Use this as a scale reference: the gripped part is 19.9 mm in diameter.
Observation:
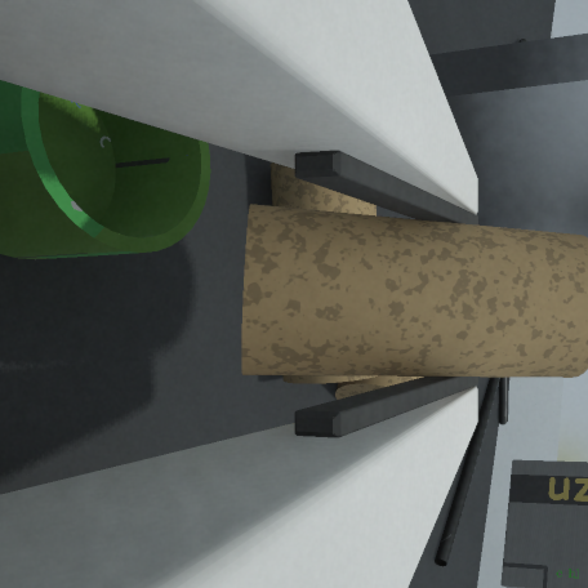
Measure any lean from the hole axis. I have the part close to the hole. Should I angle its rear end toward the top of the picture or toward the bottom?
Top

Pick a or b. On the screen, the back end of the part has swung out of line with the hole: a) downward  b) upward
a

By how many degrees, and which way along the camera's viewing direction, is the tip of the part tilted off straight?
34° toward the camera

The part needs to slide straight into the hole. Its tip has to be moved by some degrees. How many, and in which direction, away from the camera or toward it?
34 degrees, away from the camera.

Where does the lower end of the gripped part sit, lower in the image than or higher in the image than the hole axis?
lower

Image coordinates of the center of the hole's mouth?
x=131, y=140

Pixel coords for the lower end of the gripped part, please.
x=246, y=289

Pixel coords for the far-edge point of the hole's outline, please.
x=199, y=144

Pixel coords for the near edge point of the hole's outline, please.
x=41, y=134

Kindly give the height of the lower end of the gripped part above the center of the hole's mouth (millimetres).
13.2 mm

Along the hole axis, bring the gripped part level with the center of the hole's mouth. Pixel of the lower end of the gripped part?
x=153, y=293
